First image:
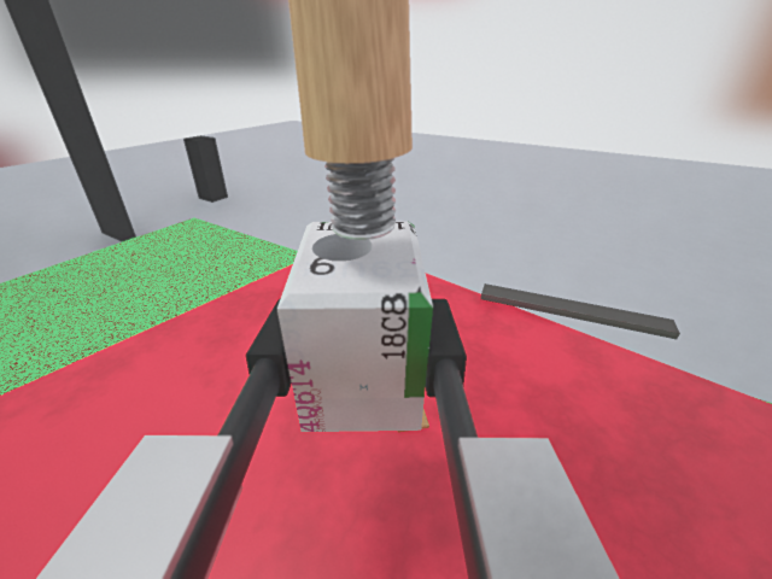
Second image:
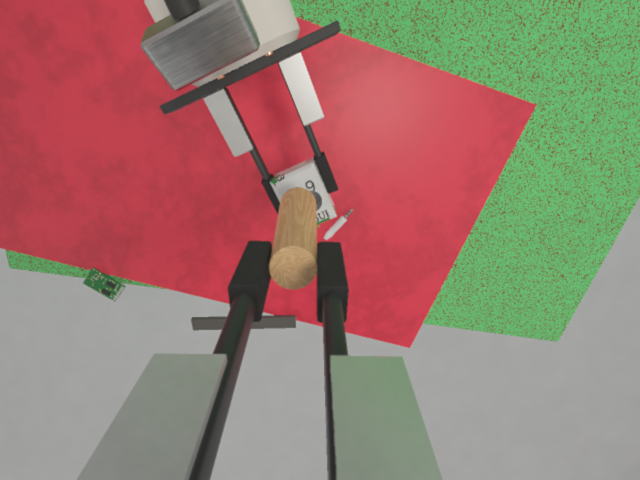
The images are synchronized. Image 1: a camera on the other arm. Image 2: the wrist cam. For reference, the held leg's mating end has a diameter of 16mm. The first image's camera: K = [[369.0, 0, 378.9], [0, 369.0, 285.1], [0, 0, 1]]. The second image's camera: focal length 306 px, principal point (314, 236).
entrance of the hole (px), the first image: (342, 246)
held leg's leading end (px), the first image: (364, 227)
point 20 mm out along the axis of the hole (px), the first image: (337, 173)
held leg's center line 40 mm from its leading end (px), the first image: (351, 29)
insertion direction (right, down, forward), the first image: [0.00, 0.83, 0.55]
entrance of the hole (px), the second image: (311, 201)
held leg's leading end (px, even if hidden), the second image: (298, 199)
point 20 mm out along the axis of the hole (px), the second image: (310, 208)
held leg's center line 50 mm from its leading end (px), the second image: (297, 218)
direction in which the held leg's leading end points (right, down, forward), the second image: [-0.03, -0.32, 0.95]
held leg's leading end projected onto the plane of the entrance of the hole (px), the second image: (299, 196)
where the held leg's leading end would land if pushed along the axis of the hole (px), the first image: (364, 258)

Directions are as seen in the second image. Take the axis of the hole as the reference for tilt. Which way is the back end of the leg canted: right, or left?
It's canted right.

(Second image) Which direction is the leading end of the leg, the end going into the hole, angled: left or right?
left

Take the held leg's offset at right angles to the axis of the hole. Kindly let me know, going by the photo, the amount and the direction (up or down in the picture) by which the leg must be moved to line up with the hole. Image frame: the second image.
Down, 4 mm

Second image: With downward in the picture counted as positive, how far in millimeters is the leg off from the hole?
-4 mm

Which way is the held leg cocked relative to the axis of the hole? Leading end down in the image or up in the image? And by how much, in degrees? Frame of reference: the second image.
0 degrees

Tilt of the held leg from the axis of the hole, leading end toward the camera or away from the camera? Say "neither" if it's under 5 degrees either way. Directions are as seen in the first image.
neither

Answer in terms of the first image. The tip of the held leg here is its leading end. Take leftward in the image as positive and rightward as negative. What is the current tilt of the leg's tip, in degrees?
-2°
